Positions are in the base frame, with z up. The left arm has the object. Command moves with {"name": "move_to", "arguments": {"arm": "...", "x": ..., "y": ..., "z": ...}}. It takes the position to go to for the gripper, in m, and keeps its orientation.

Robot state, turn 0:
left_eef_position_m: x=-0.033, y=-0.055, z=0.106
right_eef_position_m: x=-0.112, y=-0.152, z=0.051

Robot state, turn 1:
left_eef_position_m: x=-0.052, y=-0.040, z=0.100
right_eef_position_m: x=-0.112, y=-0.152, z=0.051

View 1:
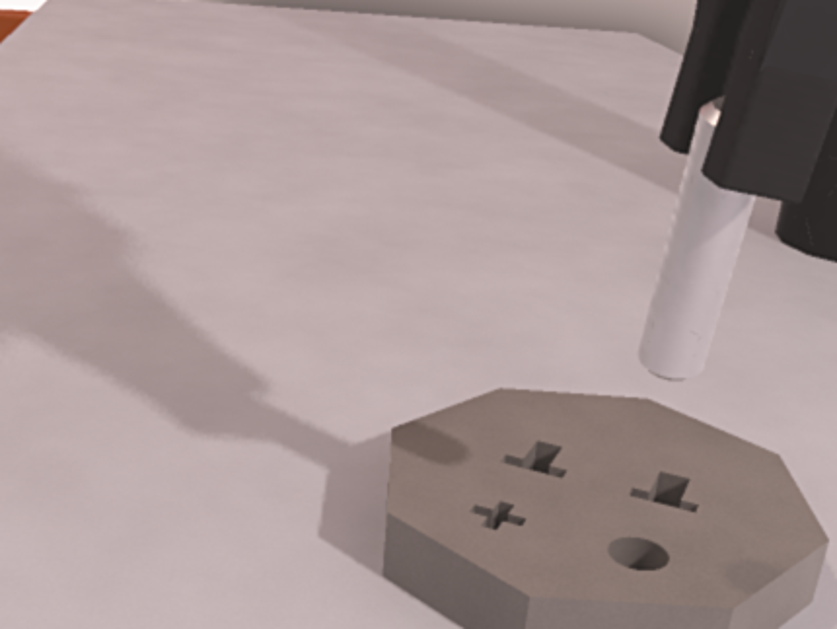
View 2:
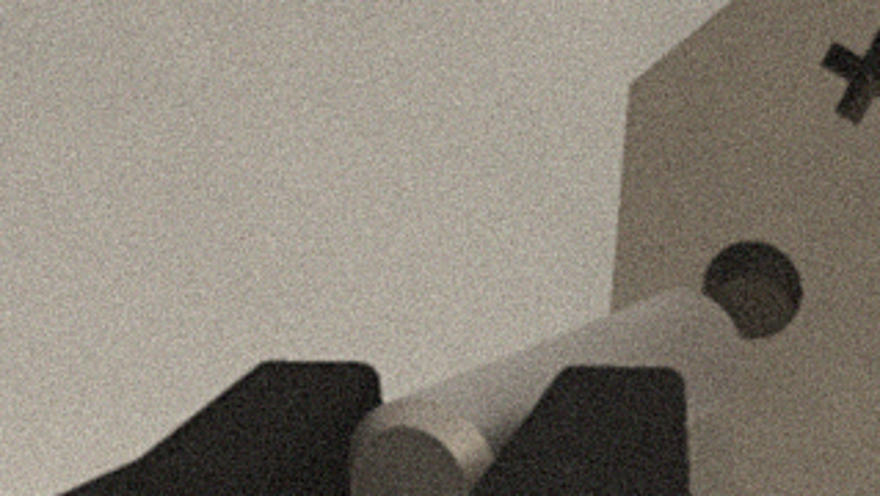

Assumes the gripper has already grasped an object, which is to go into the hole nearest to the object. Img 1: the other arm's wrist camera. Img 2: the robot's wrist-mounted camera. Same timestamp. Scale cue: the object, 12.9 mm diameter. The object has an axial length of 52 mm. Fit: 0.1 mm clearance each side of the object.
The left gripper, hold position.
{"name": "move_to", "arguments": {"arm": "left", "x": -0.052, "y": -0.040, "z": 0.100}}
